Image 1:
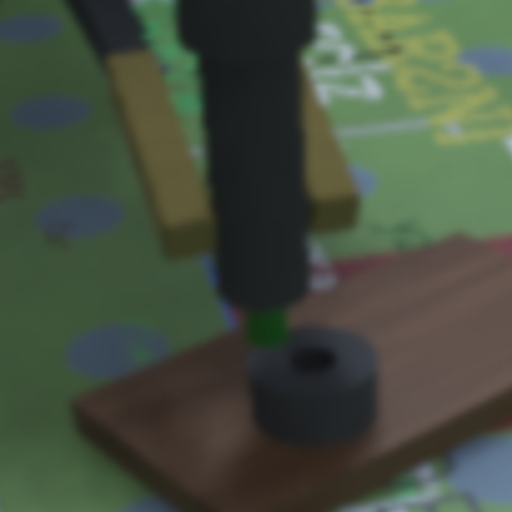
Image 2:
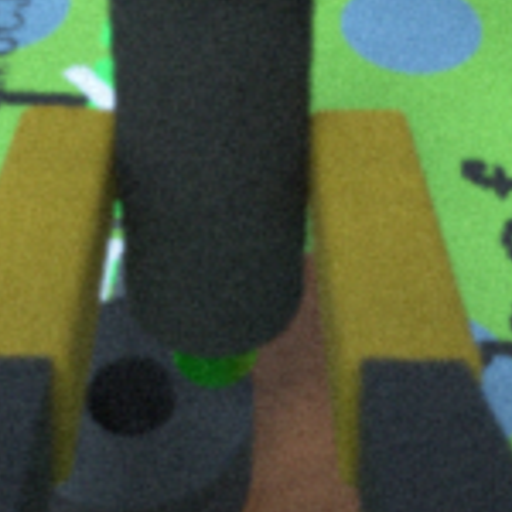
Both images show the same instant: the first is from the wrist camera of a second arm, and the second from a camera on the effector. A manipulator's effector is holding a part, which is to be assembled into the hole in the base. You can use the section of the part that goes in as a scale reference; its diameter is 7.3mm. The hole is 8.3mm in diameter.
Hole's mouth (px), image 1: x=312, y=359
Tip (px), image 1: x=267, y=337
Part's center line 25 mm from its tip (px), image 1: x=258, y=199
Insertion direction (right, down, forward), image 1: [-0.01, 0.78, 0.63]
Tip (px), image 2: x=215, y=353
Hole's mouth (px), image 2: x=132, y=395
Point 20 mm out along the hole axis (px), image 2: x=125, y=240
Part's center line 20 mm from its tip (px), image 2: x=213, y=190
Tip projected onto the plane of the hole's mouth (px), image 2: x=215, y=397
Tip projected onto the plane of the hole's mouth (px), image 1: x=269, y=367
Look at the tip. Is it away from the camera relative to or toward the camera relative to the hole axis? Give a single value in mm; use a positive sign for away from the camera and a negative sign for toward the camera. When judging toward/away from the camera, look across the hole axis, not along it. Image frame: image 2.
-0.5
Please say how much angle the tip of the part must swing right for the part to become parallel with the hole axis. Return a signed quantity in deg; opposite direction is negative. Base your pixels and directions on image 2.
-1
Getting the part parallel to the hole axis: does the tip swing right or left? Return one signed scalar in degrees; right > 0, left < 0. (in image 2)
-1
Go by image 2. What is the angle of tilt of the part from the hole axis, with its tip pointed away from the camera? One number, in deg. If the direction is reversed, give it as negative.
0
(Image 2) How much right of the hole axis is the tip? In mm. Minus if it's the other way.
7.4
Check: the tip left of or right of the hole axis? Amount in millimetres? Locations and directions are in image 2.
Right, 7.4 mm
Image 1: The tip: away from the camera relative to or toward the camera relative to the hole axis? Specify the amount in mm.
Toward, 1.8 mm
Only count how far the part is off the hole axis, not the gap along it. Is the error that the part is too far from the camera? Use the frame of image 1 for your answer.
No
